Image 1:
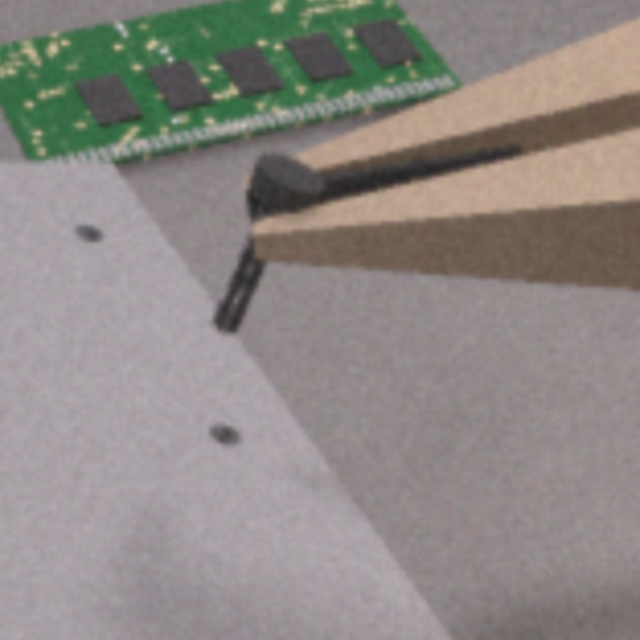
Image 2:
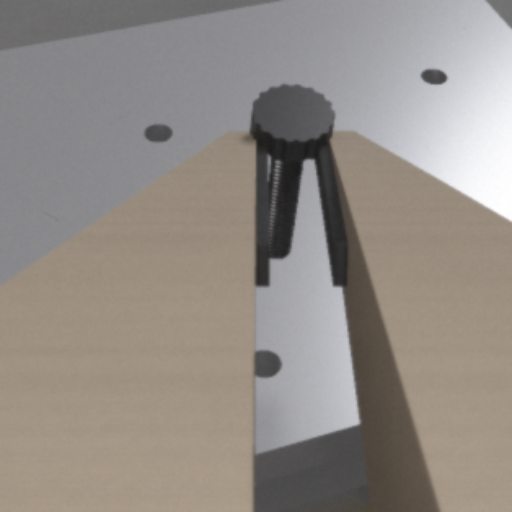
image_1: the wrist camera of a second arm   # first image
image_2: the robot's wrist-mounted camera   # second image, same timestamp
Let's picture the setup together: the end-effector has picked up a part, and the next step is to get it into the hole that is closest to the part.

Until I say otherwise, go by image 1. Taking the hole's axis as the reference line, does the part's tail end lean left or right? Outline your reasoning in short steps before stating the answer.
Leading end at (223, 327)
20 mm back along its center line: (278, 201)
If it were straight, that would be at (267, 201)
The difference has a component of 10.2 px right
At about 7.67 px/mm, that's 10.2 / 7.67 = 1.3 mm
Its tail end leans asin(1.3 / 20) = 4° that way, so its leading end points left
=> Right
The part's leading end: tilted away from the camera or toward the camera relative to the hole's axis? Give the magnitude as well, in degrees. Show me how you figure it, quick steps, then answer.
If it were straight, the part would be seen about 59° from end-on
It's seen about 63° from end-on
Its tail end leans 63 - 59 = 4° away from the camera, so its leading end points toward the camera
=> Toward, 4°
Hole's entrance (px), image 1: (225, 435)
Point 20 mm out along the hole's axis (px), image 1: (268, 318)
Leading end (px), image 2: (276, 248)
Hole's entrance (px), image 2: (264, 363)
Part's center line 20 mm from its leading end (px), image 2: (290, 139)
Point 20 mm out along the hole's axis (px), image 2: (269, 260)
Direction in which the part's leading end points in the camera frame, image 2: [-0.07, 0.72, 0.69]
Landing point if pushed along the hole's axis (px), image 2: (271, 334)
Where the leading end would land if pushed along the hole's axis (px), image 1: (189, 424)
